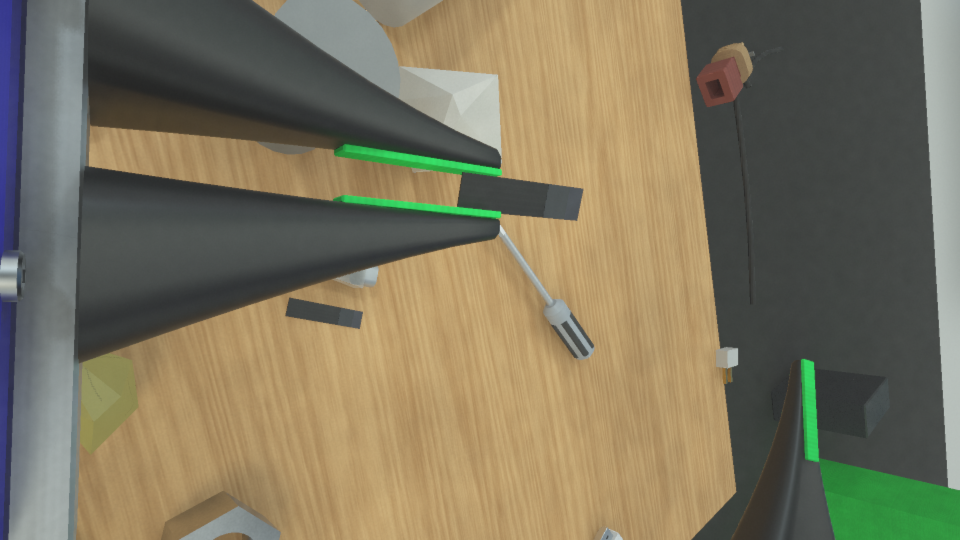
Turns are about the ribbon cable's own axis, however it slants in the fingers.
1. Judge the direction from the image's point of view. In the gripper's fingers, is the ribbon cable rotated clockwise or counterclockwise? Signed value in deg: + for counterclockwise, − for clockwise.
-15

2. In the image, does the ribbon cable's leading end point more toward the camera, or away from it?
Away

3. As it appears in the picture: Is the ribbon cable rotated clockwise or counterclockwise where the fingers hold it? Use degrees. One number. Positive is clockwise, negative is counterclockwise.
15

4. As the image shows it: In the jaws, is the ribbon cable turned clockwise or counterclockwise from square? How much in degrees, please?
15 degrees clockwise
